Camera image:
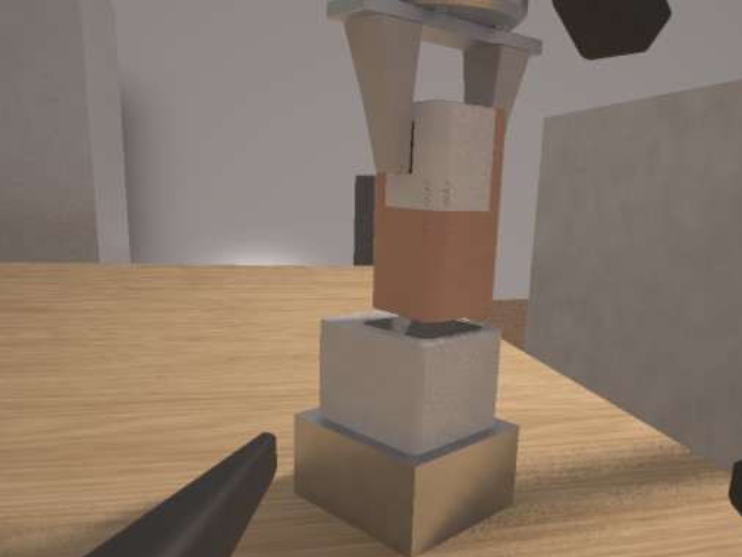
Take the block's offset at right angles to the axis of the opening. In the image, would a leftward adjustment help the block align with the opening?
Yes

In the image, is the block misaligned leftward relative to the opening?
No
